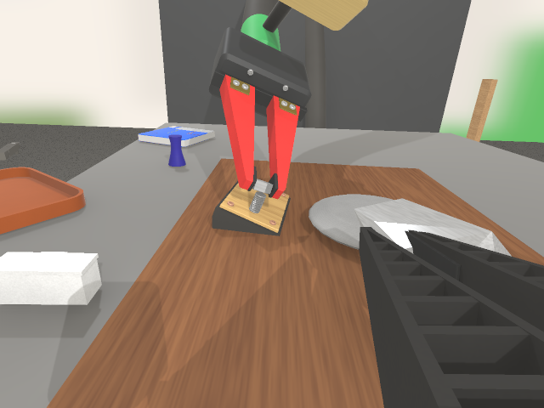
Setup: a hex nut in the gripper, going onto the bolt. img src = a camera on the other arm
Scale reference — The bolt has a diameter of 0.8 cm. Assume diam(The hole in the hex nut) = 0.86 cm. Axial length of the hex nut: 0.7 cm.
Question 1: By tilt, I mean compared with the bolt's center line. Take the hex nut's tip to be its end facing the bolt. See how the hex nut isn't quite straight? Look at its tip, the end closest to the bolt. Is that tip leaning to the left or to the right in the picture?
Right
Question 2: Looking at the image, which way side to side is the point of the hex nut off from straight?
Right
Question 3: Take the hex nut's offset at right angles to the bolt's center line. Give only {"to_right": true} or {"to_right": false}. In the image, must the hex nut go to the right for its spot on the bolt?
{"to_right": true}
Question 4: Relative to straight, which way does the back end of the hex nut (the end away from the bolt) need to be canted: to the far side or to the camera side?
Camera side
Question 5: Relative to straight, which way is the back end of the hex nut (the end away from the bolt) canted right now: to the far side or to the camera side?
Far side
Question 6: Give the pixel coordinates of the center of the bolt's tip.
[261, 194]
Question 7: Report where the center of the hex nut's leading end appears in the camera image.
[259, 190]
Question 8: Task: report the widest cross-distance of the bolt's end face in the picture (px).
11 px
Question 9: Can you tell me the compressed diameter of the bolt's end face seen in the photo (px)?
4 px
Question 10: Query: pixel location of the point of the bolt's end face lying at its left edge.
[255, 192]
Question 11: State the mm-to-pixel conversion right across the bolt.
1.5
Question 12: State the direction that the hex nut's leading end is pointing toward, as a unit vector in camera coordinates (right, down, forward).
[-0.32, 0.94, 0.12]
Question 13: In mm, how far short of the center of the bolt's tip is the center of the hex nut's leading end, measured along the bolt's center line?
2 mm
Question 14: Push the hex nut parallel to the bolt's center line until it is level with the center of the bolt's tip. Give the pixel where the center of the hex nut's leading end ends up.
[258, 193]
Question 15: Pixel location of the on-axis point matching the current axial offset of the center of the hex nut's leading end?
[262, 191]
